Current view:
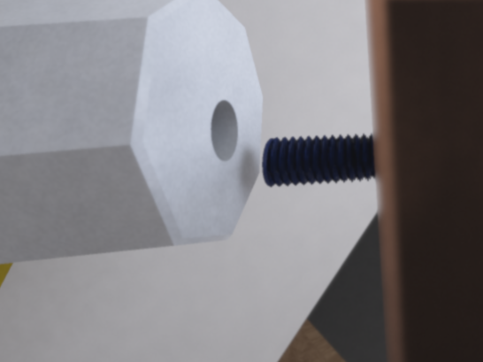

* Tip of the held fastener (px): (269, 162)
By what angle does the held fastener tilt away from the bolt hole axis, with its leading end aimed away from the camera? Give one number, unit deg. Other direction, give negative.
-1
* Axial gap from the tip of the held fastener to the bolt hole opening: 6 mm
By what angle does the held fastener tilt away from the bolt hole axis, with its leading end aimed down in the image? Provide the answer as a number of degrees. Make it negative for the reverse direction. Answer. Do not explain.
-2
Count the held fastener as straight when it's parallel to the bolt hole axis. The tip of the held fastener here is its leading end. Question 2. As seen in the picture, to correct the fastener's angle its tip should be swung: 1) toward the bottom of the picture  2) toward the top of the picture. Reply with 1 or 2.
1
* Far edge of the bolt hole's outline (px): (237, 130)
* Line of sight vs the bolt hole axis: 67 degrees
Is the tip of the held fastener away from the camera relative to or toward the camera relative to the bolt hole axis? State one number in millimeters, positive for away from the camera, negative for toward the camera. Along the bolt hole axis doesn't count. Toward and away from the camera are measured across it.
+11
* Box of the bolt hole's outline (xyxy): [210, 99, 237, 161]
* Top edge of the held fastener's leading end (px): (269, 138)
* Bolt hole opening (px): (225, 130)
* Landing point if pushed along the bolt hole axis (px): (245, 164)
